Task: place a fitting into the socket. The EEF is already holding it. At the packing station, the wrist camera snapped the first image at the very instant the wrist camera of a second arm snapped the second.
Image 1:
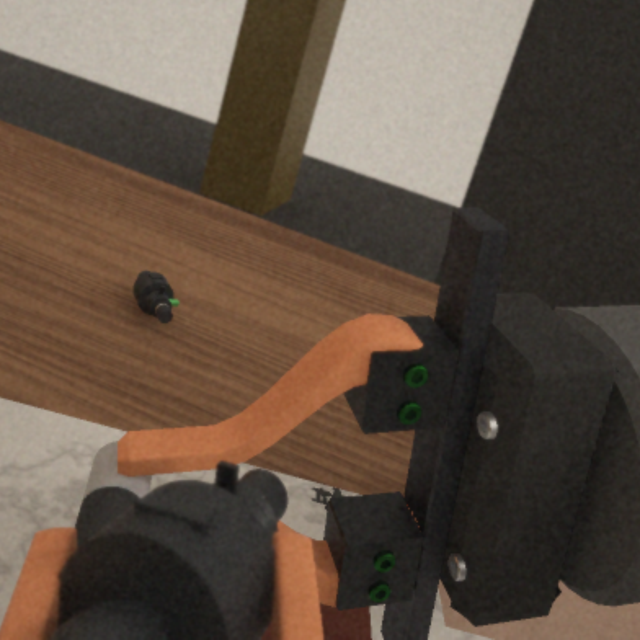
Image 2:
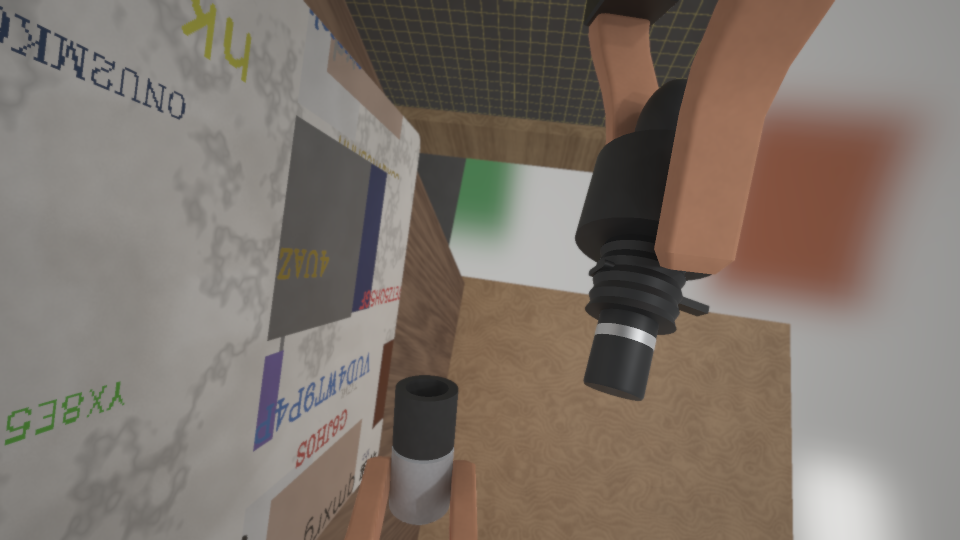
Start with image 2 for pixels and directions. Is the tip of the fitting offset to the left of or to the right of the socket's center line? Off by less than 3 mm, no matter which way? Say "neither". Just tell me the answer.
Right
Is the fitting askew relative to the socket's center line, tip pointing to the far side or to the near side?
Near side
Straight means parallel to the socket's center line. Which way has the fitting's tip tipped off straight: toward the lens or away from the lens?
Toward the lens, by 27°.
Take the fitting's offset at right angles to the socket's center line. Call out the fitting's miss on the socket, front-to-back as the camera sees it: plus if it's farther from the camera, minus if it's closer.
-21 mm
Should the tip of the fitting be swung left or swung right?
It should be swung right.
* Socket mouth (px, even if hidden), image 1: [101, 562]
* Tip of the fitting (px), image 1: [263, 495]
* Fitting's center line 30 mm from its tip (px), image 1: [154, 615]
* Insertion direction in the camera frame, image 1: [-0.06, -0.34, 0.94]
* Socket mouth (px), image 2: [427, 387]
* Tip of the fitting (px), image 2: [612, 391]
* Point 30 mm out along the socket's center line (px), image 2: [438, 223]
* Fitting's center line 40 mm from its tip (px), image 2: [670, 137]
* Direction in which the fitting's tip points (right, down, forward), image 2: [-0.31, 0.91, -0.29]
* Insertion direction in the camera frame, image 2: [-0.08, 0.98, 0.15]
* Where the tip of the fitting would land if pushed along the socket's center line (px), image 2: [601, 474]
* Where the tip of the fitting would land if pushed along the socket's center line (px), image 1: [261, 441]
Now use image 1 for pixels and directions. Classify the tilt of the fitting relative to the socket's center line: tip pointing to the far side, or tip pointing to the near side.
Far side
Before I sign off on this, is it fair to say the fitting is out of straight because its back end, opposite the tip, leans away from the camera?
No
